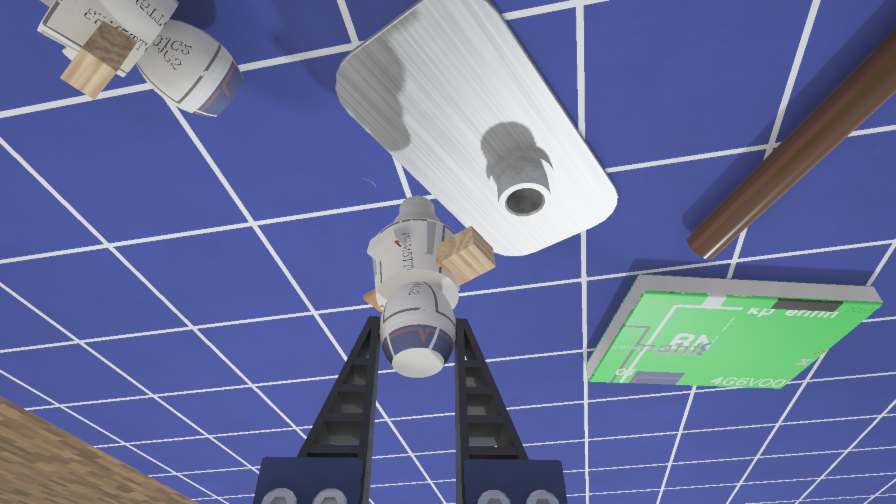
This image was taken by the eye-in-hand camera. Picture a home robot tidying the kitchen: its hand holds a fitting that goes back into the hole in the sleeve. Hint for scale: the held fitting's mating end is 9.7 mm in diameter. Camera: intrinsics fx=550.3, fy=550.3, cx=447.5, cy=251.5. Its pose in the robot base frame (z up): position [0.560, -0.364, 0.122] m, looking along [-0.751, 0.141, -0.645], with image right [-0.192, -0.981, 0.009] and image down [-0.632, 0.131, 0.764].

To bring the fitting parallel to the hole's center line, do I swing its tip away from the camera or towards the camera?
towards

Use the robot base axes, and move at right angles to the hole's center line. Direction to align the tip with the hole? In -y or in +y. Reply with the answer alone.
-y

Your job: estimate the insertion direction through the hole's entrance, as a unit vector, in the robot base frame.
[0.00, 0.00, -1.00]

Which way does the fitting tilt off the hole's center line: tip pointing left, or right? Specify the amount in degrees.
left, 2°

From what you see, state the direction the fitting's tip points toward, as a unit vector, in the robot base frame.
[-0.08, 0.05, -1.00]

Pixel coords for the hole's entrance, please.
(524,202)

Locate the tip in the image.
(417,208)

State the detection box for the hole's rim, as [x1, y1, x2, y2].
[506, 189, 543, 215]

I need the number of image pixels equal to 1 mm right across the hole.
3.6

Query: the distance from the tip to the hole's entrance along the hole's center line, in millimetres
1.8 mm

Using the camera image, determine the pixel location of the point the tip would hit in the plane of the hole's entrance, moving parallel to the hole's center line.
(417,204)
